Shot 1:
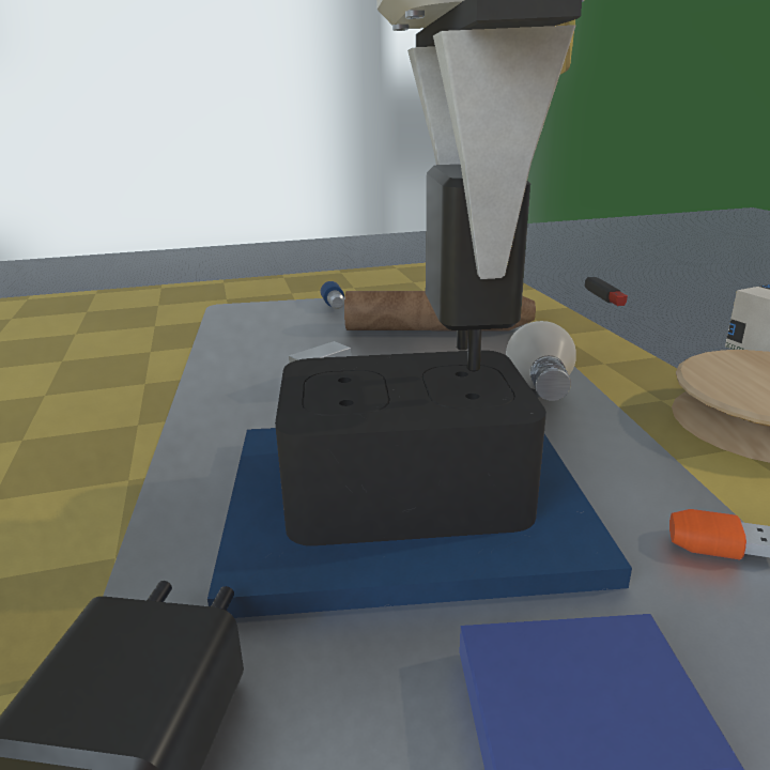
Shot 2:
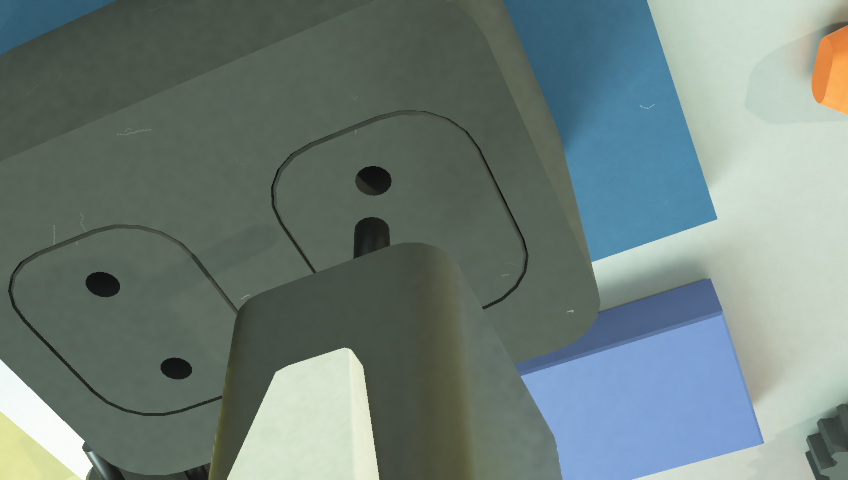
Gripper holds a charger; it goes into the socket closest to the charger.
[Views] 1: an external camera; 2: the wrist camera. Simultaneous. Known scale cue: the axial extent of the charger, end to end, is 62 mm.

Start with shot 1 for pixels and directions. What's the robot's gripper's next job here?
It's lined up and straight, so slide it straight in.
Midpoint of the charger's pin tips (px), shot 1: [467, 358]
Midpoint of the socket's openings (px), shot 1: [466, 384]
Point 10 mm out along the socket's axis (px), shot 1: [467, 358]
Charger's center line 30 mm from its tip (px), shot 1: [471, 273]
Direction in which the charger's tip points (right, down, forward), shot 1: [0.02, 0.91, 0.42]
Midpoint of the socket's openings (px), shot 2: [403, 231]
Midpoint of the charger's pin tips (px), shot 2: [403, 280]
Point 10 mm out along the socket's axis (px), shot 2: [404, 279]
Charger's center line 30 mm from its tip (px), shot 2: [407, 466]
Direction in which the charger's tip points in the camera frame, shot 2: [-0.03, -0.63, 0.78]
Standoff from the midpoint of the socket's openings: 10 mm
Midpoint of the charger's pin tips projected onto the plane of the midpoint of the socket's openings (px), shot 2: [403, 232]
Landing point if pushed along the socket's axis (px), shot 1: [466, 384]
